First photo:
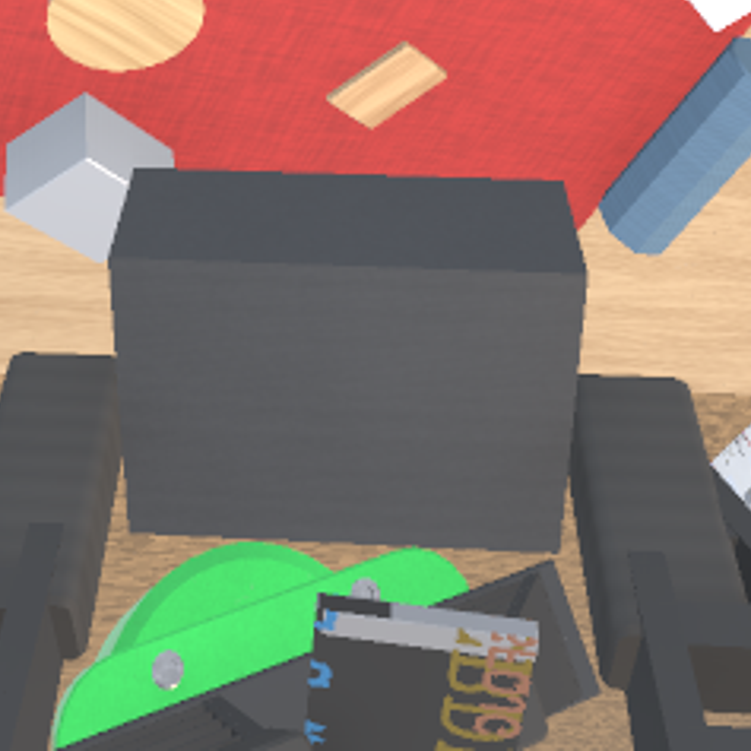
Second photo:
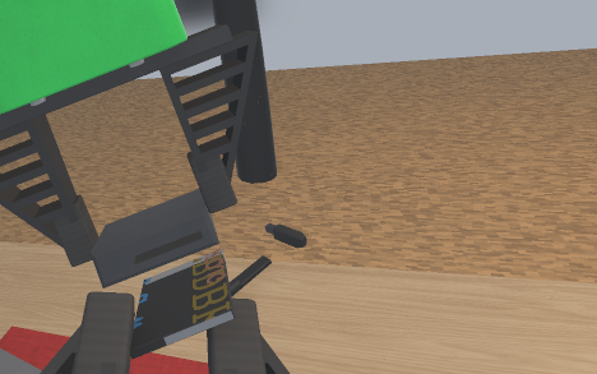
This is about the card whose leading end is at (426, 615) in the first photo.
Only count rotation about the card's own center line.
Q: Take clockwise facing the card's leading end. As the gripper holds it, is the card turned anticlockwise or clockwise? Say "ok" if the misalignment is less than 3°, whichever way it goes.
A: clockwise
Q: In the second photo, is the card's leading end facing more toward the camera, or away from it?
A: away
